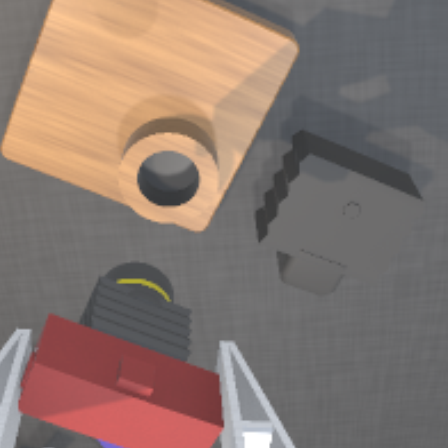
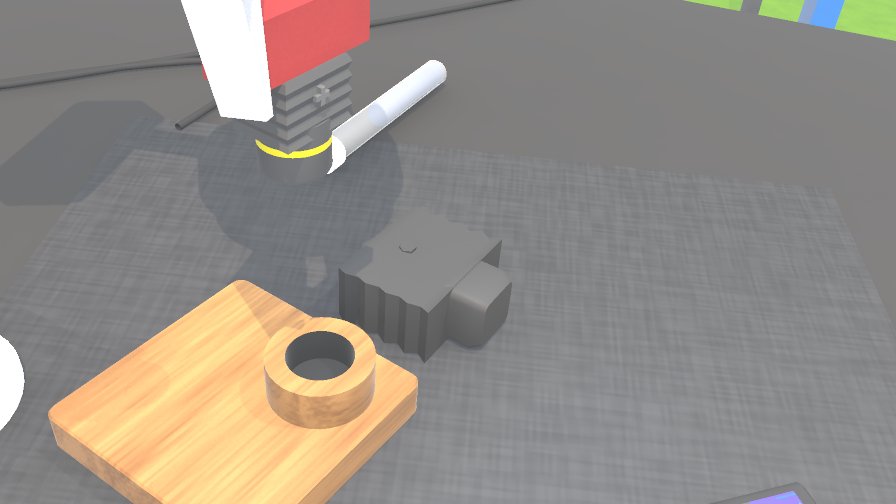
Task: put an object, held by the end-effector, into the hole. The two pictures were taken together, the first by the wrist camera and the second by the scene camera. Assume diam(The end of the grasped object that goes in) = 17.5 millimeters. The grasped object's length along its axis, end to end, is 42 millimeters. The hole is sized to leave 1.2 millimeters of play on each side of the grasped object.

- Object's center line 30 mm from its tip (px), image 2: (290,46)
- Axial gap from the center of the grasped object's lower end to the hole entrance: 66.5 mm
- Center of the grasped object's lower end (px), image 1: (136,291)

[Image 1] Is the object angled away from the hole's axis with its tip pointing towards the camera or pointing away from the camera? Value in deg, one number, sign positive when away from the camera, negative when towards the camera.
0.0
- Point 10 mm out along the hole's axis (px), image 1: (166,194)
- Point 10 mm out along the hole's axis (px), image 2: (319,329)
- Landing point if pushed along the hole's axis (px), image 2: (304,363)
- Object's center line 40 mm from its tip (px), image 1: (119,411)
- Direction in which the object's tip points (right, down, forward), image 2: [-0.07, 0.78, 0.62]
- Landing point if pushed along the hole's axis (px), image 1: (154,170)
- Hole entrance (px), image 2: (320,355)
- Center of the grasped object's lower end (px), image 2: (295,164)
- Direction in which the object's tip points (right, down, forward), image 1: [0.07, -0.55, 0.83]

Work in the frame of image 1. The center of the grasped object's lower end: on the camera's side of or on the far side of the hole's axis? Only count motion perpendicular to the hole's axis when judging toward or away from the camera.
Camera's side

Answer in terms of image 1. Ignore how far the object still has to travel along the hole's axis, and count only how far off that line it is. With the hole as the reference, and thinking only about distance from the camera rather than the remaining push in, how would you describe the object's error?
Closer to the camera than the target
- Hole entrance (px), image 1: (168,179)
